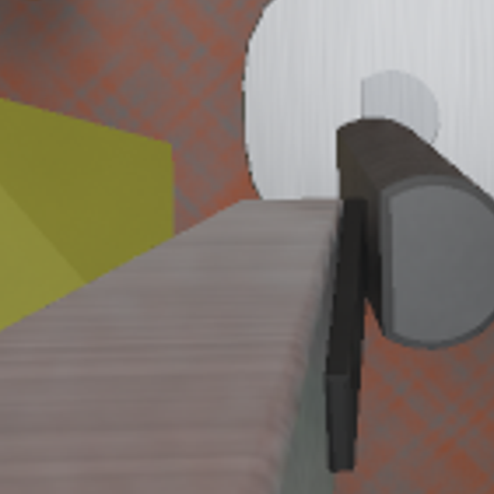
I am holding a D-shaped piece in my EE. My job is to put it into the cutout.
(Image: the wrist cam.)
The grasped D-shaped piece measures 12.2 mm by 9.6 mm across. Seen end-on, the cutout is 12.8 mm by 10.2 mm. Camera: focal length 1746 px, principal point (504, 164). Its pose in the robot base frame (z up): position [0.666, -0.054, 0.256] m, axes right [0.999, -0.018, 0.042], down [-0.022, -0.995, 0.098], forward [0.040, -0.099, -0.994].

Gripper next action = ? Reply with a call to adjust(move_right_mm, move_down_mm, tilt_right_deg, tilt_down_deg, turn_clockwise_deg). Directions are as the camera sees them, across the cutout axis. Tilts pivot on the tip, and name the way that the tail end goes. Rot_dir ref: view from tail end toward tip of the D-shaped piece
adjust(0.4, -1.3, -6, 0, 0)
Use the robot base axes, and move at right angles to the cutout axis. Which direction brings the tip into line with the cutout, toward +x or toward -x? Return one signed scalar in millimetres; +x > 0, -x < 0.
0.5
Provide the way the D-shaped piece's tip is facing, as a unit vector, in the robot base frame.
[-0.11, 0.01, -0.99]
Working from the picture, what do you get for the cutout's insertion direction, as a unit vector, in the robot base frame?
[0.00, 0.00, -1.00]
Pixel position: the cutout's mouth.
(391, 118)
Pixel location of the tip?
(372, 178)
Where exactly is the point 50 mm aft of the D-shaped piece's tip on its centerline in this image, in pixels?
(430, 260)
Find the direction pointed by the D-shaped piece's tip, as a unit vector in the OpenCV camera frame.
[-0.15, -0.10, 0.98]
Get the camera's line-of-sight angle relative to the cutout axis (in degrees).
4°
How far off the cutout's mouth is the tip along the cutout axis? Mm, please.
Unclear when looking along the axis: probably 59 to 83 mm. A side view would settle it.
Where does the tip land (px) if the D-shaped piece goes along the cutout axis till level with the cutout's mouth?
(388, 128)
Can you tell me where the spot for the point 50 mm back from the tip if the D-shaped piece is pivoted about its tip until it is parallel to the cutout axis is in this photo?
(348, 255)
